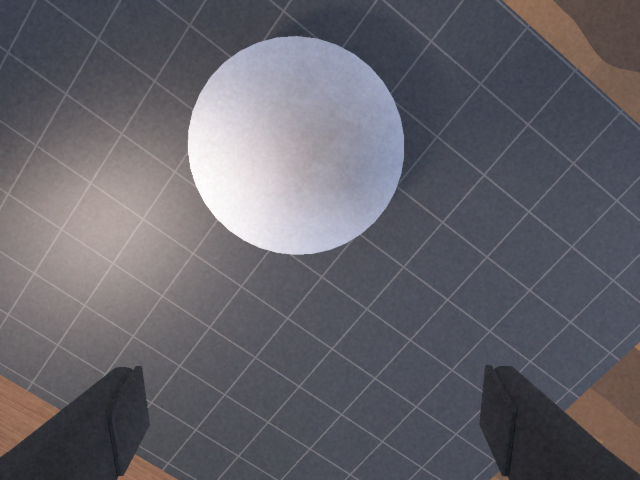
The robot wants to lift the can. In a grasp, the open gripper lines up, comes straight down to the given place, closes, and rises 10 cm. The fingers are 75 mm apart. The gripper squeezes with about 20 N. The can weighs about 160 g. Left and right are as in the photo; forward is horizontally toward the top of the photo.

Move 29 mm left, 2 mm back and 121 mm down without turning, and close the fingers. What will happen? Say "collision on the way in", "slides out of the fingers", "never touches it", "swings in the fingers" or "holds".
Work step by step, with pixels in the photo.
Open fingertips: (175, 240) and (339, 239)
Their height above the table: 15 mm
Way in: a finger hits the can at (341, 245).
Answer: collision on the way in
